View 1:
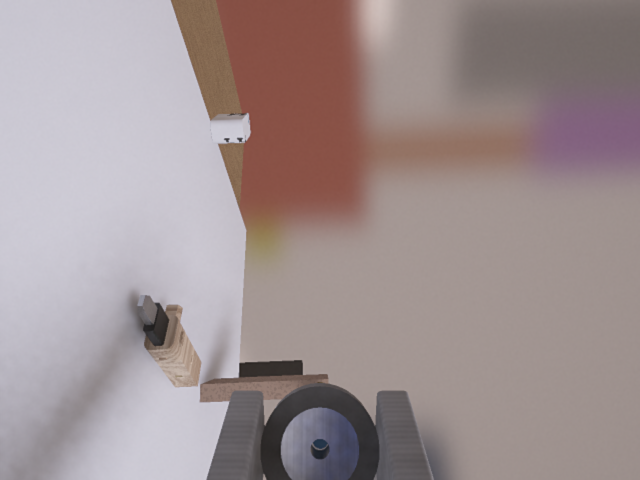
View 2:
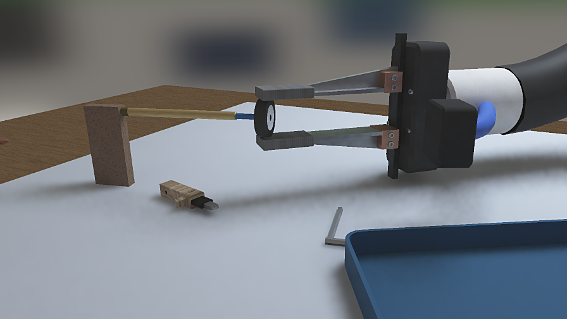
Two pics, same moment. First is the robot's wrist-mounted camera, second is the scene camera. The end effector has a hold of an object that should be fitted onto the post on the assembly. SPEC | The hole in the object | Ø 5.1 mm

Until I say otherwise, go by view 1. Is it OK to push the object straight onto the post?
Yes. It's lined up and straight, so push it straight on.
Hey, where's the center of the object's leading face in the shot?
(320, 440)
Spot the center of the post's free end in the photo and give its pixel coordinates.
(320, 440)
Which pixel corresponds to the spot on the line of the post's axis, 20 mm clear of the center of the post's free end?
(320, 459)
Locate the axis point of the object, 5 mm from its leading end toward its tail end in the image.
(320, 444)
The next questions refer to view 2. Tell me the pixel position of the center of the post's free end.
(257, 116)
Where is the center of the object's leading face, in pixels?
(259, 117)
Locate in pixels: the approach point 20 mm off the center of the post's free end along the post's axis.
(280, 117)
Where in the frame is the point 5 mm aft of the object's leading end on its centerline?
(265, 117)
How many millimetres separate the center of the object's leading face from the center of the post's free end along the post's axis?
1.9 mm
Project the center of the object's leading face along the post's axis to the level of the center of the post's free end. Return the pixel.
(257, 117)
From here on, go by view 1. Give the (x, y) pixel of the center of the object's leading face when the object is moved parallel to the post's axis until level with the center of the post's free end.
(320, 438)
